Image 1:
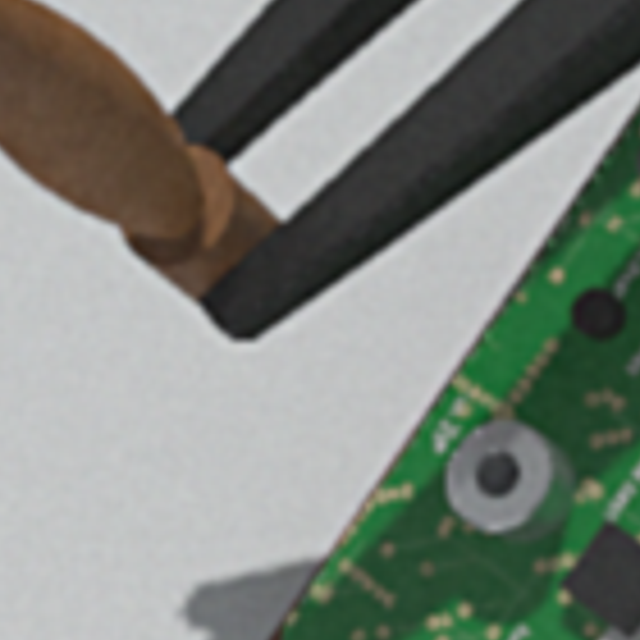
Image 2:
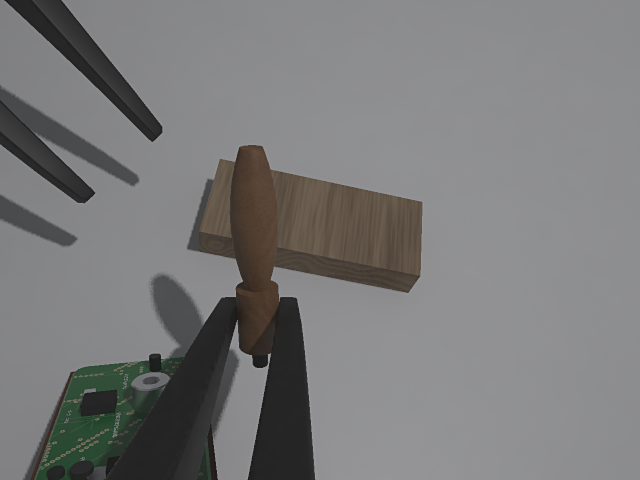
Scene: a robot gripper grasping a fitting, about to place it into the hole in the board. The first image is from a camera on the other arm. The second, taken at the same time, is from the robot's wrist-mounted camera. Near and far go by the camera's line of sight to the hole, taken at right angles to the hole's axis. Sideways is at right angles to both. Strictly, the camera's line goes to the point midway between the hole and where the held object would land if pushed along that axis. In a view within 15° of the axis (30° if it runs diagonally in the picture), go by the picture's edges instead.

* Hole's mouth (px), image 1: (497, 474)
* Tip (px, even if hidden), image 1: (278, 297)
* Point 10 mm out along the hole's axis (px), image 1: (459, 456)
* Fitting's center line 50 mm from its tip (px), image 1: (73, 117)
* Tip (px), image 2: (260, 363)
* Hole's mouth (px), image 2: (151, 380)
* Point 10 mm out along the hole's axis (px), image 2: (149, 351)
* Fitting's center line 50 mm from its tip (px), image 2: (254, 219)
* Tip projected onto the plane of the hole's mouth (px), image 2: (260, 371)
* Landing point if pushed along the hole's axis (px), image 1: (289, 303)

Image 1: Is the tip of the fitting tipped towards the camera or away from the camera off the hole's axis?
Away

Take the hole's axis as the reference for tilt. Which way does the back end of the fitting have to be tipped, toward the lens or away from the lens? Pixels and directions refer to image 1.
Away from the lens

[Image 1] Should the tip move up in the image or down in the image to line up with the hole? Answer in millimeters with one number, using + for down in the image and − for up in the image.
6

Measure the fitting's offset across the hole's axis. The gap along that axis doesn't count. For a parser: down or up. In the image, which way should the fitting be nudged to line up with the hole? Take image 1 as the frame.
down

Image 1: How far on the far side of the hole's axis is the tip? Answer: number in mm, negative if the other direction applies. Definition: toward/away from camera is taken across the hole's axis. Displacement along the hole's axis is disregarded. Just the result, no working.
34

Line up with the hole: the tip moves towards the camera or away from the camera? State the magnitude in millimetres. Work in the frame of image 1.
Towards, 34 mm
